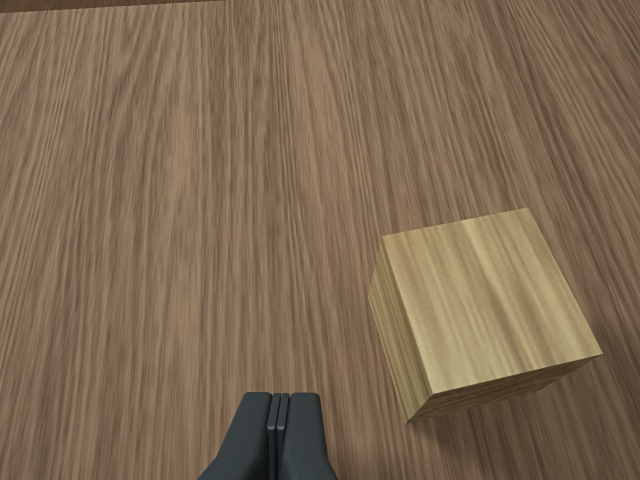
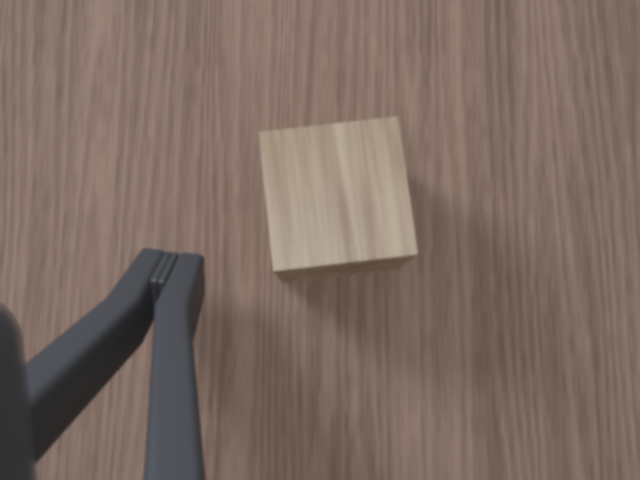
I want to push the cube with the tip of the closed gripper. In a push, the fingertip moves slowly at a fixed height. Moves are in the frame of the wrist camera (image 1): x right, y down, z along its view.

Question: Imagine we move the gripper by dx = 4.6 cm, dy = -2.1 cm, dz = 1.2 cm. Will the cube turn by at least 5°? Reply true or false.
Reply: false

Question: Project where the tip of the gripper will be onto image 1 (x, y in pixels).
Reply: (447, 334)

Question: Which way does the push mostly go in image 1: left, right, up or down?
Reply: right

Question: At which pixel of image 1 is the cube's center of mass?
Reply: (464, 320)
